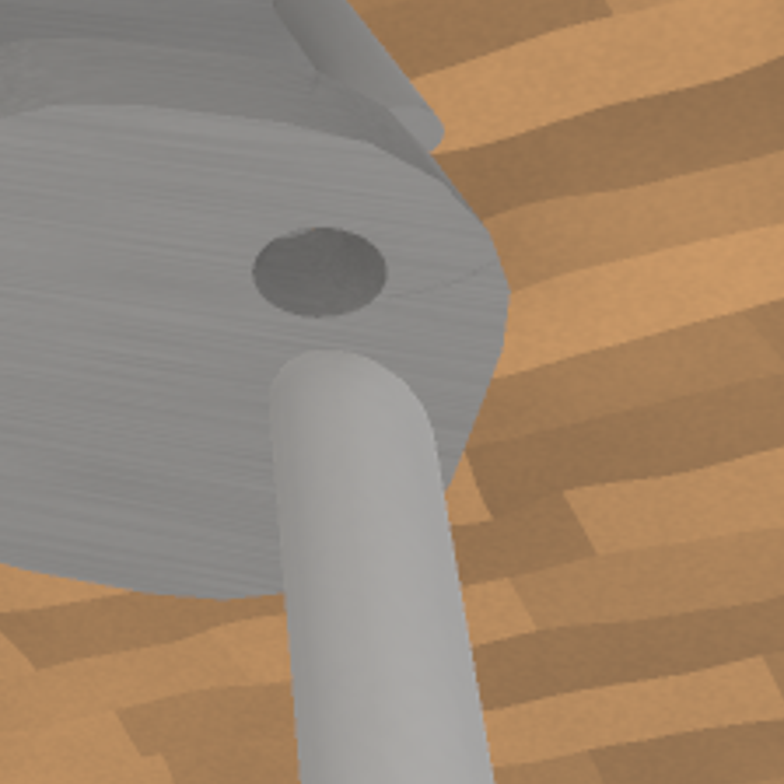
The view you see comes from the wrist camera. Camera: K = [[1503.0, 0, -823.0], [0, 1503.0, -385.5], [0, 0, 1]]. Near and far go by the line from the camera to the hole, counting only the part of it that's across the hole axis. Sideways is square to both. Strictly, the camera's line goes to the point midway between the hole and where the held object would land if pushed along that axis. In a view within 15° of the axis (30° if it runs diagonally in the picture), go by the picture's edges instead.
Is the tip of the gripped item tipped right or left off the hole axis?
Right

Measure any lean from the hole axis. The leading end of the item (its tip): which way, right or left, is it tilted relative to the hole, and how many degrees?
Right, 17°

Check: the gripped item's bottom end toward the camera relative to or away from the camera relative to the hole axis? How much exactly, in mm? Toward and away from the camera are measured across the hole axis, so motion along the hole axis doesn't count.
Toward, 9.1 mm

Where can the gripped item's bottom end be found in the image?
(342, 368)

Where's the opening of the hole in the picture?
(319, 273)

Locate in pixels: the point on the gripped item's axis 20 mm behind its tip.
(382, 683)

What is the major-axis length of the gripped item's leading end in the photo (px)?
74 px

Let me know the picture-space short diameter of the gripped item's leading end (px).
39 px

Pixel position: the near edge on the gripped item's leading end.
(330, 346)

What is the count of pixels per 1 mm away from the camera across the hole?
11.5

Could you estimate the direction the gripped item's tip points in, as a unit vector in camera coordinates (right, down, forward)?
[0.47, -0.47, 0.75]

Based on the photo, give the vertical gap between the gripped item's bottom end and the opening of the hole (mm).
16.2 mm

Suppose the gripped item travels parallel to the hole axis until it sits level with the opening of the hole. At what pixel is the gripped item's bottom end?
(241, 188)
